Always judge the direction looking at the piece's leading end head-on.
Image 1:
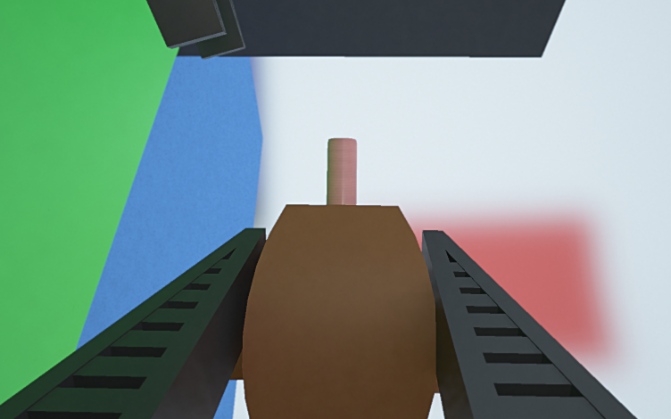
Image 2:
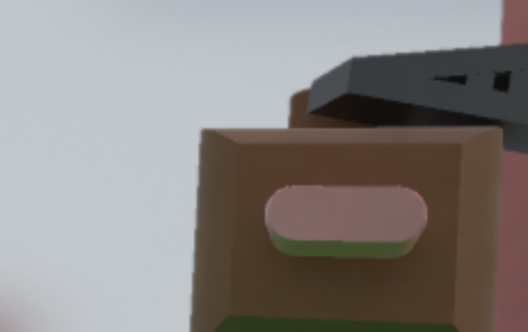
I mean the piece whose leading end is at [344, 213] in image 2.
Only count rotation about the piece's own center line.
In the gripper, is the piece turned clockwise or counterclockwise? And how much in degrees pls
Counterclockwise, 6°

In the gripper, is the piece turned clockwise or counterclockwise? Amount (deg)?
Counterclockwise, 6°
